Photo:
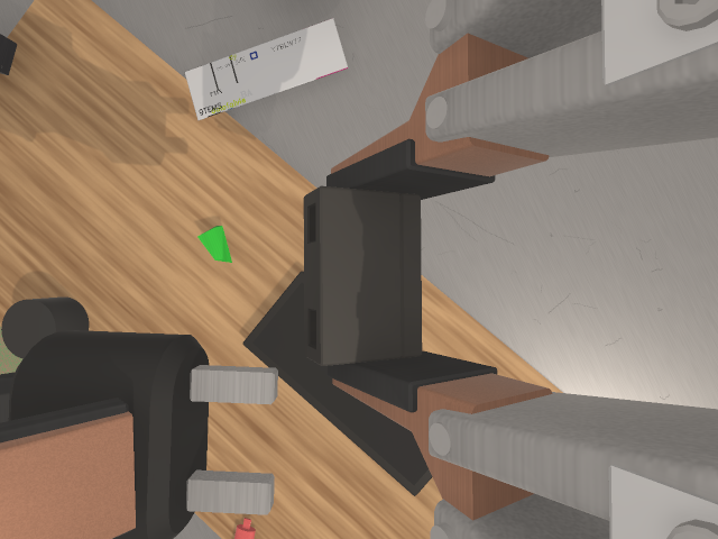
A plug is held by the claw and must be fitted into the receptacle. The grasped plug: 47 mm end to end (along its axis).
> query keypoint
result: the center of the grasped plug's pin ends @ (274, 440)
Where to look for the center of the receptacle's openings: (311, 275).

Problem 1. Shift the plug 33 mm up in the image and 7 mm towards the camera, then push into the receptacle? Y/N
No. Tilt the plug's back end 7° down in the image and 25° towards the camera, pivoting on its tip. Then make that move, and guide it straight in.

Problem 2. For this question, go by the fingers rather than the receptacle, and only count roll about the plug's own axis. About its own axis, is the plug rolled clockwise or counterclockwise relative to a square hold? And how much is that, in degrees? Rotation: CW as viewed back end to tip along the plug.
Clockwise, 2°

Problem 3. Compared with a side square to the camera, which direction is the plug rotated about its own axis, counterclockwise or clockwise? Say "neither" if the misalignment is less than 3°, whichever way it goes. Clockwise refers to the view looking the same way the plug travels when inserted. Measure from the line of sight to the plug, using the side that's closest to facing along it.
Clockwise

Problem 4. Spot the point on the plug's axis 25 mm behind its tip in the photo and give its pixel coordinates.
(152, 434)

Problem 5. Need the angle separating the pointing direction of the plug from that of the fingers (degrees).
46°

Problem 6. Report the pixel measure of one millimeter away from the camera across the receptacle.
1.7

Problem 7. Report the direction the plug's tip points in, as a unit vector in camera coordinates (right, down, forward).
[1.00, 0.04, -0.02]

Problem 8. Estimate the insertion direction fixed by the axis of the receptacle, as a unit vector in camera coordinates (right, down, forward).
[0.91, 0.00, 0.41]

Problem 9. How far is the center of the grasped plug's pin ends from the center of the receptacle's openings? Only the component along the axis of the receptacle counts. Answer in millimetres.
8 mm

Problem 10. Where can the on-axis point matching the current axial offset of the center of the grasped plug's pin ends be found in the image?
(274, 276)

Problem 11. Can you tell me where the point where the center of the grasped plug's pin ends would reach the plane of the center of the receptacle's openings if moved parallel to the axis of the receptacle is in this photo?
(311, 433)

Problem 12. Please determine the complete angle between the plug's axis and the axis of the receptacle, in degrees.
26°
